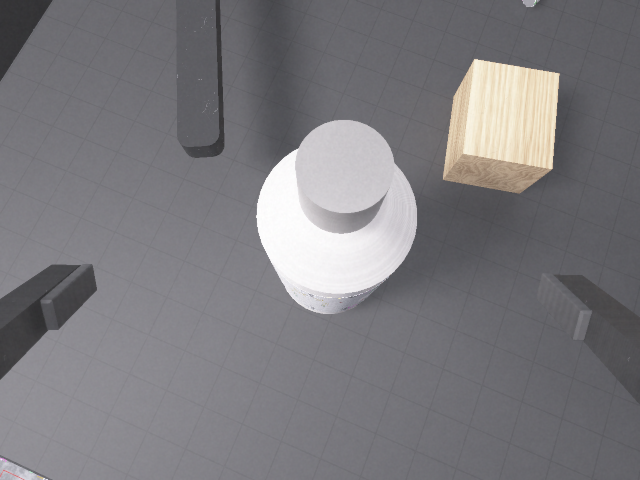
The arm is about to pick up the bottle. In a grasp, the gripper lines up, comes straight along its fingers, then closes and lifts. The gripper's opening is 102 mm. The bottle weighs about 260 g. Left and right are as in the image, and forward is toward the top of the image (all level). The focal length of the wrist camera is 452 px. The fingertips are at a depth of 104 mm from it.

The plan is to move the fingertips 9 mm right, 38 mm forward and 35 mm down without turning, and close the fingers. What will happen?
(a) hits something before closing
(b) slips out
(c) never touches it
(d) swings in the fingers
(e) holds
e

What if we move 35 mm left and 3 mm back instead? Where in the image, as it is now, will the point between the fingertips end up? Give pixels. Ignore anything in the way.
(163, 294)

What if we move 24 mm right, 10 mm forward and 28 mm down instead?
(396, 260)
